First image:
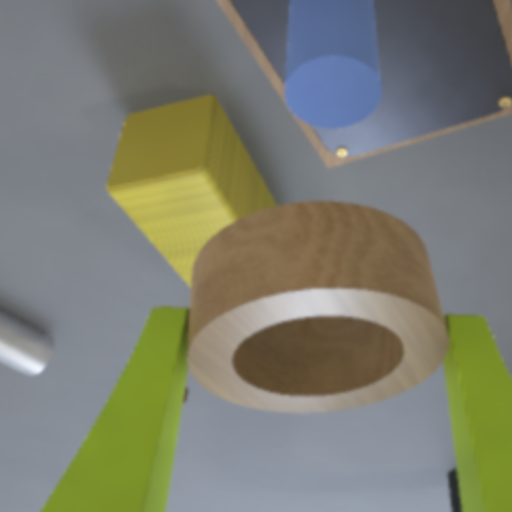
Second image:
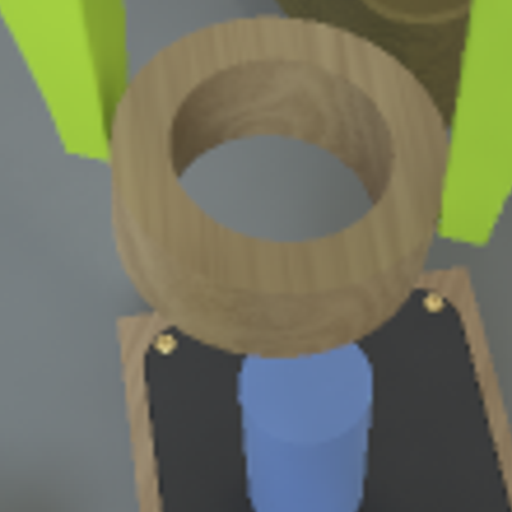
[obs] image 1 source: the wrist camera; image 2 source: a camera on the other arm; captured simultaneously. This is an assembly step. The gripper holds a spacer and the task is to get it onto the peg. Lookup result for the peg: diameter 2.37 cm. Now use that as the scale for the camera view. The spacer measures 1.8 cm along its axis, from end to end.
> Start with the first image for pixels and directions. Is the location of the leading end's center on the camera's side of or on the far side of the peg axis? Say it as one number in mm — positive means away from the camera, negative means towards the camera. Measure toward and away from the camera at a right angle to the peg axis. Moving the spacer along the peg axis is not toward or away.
0.5
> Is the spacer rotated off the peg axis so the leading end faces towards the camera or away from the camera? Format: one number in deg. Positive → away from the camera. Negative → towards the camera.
2
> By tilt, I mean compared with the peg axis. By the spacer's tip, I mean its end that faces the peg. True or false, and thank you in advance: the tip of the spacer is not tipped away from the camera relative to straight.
False
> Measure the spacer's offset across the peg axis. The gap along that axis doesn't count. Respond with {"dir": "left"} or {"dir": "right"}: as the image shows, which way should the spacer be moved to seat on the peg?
{"dir": "right"}
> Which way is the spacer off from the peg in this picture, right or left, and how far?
Left, 4.9 mm
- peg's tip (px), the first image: (332, 94)
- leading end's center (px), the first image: (310, 276)
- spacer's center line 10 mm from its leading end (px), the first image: (314, 321)
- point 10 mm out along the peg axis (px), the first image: (333, 122)
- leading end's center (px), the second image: (272, 219)
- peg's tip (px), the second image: (306, 382)
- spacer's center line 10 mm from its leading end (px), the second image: (278, 179)
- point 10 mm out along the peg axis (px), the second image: (306, 356)
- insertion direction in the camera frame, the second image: [-0.01, 0.51, 0.86]
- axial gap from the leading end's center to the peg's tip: 52.0 mm
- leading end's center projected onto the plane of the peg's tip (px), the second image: (278, 379)
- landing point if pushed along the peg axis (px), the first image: (312, 95)
